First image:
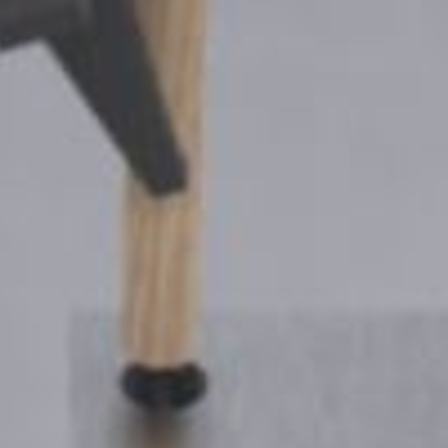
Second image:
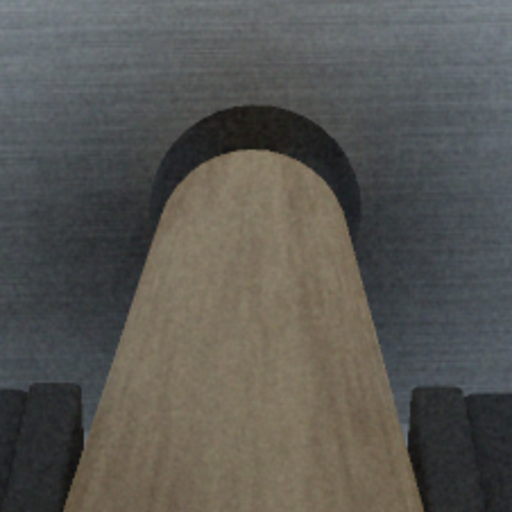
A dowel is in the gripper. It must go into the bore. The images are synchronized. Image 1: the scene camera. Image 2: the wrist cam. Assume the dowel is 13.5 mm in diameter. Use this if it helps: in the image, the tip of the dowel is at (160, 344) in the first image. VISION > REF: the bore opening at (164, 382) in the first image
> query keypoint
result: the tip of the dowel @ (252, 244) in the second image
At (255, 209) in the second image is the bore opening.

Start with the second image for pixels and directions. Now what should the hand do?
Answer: It's lined up and straight, so guide it straight in.
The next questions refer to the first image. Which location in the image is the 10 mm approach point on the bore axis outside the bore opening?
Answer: (165, 337)
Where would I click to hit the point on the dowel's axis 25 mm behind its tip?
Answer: (162, 228)
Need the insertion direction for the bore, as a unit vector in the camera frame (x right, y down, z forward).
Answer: [-0.04, 0.73, 0.69]
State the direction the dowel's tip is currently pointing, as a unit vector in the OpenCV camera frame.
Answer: [-0.04, 0.73, 0.68]
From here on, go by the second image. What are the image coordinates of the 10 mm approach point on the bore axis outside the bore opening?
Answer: (255, 239)
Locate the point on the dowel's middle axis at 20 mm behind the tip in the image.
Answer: (250, 324)
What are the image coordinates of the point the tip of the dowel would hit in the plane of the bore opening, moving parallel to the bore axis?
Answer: (252, 219)
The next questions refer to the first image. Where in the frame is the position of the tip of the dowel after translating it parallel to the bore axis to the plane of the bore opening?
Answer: (159, 381)
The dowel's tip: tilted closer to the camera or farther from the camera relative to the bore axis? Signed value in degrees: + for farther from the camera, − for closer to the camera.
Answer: 0
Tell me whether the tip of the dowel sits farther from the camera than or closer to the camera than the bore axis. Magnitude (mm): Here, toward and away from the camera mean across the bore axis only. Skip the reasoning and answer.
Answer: 0.2 mm farther
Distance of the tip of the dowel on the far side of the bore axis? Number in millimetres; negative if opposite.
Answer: 0.2
